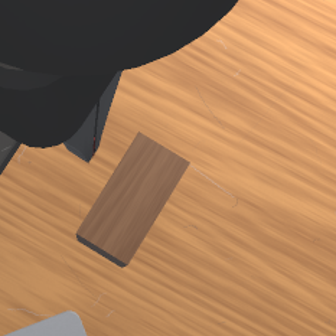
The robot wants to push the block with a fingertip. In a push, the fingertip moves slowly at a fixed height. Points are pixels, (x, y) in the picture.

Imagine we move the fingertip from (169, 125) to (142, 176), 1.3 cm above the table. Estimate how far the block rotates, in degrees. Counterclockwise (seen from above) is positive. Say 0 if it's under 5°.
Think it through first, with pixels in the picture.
In the picture, it goes mostly down.
The center of mass is at (129, 204).
The push's line passes through the center of mass.
Pushing down, through the center of mass, slides it with almost no turn.
Answer: 0
